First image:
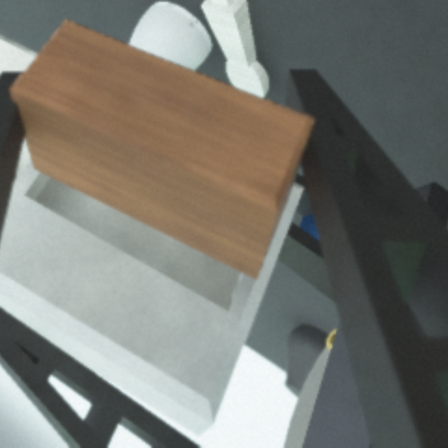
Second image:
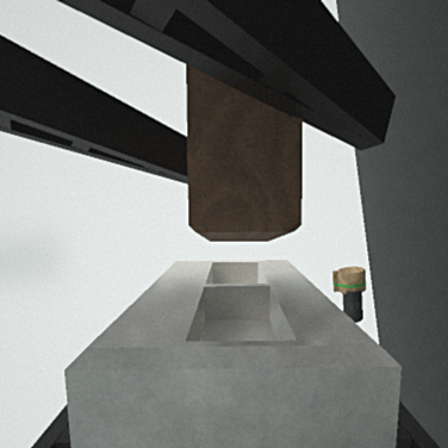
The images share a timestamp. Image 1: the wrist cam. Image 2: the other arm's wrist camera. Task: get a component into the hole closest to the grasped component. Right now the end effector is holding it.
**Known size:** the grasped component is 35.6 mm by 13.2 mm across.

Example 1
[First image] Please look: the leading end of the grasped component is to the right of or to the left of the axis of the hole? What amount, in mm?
Right, 1.6 mm
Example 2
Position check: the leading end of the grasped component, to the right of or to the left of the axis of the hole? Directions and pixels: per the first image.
Right
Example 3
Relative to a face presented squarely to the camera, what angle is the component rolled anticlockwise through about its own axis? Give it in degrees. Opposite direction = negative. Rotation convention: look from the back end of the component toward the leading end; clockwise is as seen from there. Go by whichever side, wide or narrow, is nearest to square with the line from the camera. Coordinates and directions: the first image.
-27.2
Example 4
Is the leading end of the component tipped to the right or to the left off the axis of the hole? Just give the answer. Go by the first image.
Right
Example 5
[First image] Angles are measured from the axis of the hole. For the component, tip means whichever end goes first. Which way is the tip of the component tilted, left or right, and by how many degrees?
Right, 6.3 degrees
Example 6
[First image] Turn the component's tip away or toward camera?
away
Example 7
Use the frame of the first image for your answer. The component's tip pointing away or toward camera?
toward
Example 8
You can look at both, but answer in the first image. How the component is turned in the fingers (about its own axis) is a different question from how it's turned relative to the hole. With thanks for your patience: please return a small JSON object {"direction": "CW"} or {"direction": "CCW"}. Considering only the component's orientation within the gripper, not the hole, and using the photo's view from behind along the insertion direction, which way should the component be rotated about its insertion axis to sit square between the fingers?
{"direction": "CCW"}
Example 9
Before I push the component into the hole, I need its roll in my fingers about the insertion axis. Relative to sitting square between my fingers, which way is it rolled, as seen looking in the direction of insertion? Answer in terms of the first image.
Clockwise
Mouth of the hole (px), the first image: (142, 212)
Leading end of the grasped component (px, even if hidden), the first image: (159, 184)
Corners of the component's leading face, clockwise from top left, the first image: (81, 110), (282, 200), (253, 274), (41, 169)
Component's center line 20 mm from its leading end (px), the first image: (158, 109)
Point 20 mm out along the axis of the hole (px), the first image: (153, 157)
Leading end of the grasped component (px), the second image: (241, 238)
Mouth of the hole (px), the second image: (238, 306)
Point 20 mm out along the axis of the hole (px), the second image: (237, 184)
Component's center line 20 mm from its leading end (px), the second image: (240, 109)
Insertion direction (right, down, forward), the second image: [0.01, 0.98, 0.19]
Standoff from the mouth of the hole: 11.5 mm
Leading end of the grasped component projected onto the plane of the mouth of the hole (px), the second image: (242, 308)
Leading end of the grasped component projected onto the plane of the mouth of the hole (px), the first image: (152, 214)
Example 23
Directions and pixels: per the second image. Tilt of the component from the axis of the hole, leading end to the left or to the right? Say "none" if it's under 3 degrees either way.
none
